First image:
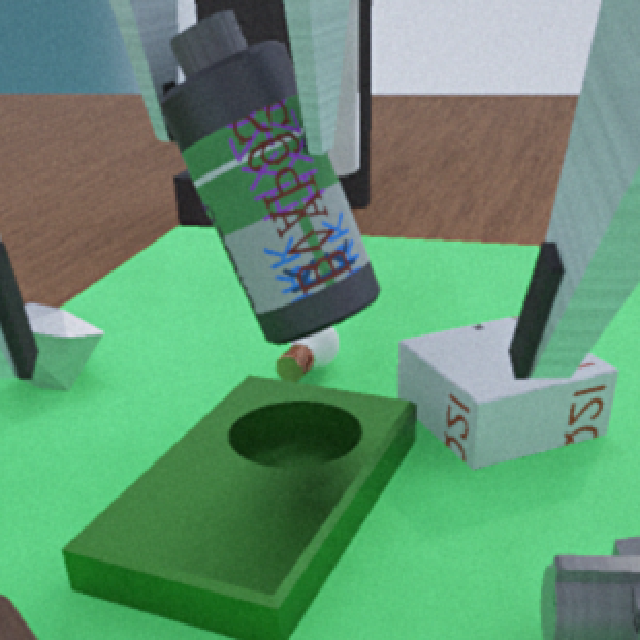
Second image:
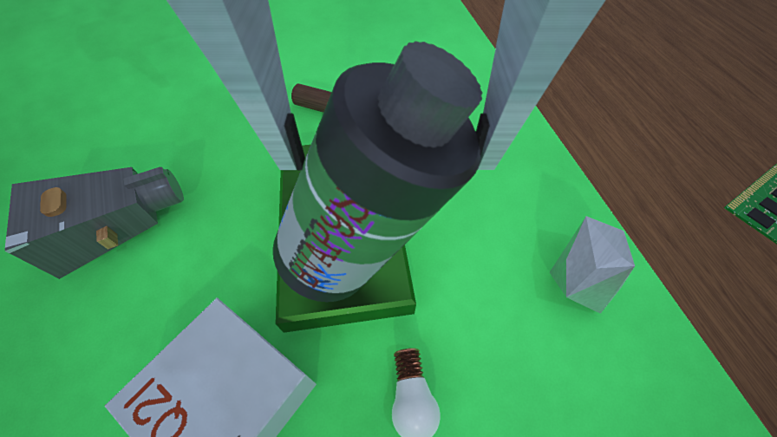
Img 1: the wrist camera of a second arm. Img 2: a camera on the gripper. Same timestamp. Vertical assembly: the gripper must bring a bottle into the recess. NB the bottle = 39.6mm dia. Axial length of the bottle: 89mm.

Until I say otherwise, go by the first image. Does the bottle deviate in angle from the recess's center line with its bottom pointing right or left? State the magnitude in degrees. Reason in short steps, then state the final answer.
Bottom at [325, 320]
50 mm back along its center line: [259, 164]
If it were straight, that would be at [321, 152]
The difference has a component of 63.3 px left
At about 3.46 px/mm, that's 63.3 / 3.46 = 18.3 mm
Its upper end leans asin(18.3 / 50) = 21° that way, so its bottom points right
=> right, 21°

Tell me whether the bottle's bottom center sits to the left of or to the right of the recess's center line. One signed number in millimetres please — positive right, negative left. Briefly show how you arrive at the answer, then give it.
Bottom at [325, 320], recess at [295, 432]
Gap along the axis ≈ 30.1 mm
Pushed straight in, it lands at [327, 405]
Its miss has a component of 32.9 px right
Scale that way ≈ 3.07 px/mm
Offset = 32.9 / 3.07 = 10.7 mm
=> 10.7

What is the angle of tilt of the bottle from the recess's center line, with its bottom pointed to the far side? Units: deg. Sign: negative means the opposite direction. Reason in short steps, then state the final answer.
If it were straight, the bottle would be seen about 68° from end-on
It's seen about 81° from end-on
Its upper end leans 81 - 68 = 13° to the far side, so its bottom points to the near side
=> -13

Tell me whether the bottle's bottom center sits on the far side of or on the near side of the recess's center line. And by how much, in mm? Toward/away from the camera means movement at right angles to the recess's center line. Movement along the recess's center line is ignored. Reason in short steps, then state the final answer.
The first image: bottom at [325, 320], recess at [295, 432]
The second image: bottom at [322, 255], recess at [335, 246]
Let g be the gap along the axis, d the offset away from the first image's camera, and s the offset to the right in the first image
s ≈ 10.7 mm
In the first image it looks 34.6 mm out along the axis: 0.87 g + 0.5 d - 0.01 s = 34.6
In the second image it looks -2.1 mm out along the axis: 0.5 g - 0.84 d - 0.22 s = -2.1
Solving: g = 29.9 mm, d = 17.5 mm
=> far side, 17.5 mm
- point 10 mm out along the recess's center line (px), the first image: [293, 404]
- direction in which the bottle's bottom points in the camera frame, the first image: [0.41, 0.86, 0.31]
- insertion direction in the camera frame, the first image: [0.05, 0.83, 0.56]
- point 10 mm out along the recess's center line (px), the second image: [333, 236]
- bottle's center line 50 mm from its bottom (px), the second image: [371, 182]
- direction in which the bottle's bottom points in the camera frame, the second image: [-0.42, 0.51, 0.75]
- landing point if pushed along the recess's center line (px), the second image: [332, 284]
